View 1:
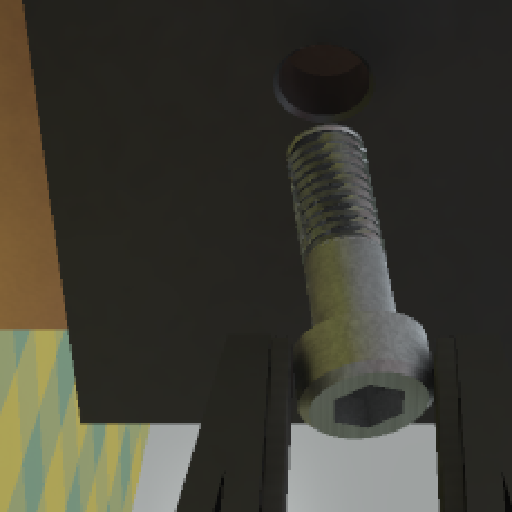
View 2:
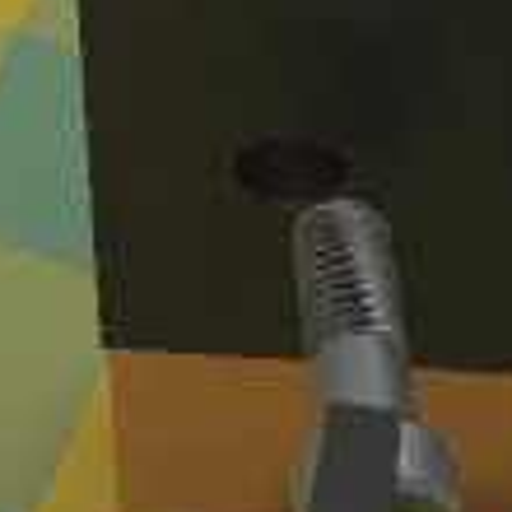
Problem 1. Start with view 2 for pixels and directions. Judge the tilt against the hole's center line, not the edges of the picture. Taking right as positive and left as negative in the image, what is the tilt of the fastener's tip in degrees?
-9.1°
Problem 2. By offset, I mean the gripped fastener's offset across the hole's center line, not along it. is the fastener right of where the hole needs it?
yes
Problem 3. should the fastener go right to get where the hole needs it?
no
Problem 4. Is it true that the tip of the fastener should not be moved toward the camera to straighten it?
No
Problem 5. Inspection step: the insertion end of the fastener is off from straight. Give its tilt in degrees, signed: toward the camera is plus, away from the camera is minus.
-8.9°
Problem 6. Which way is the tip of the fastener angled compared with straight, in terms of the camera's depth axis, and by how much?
Away from the camera, 8.9°
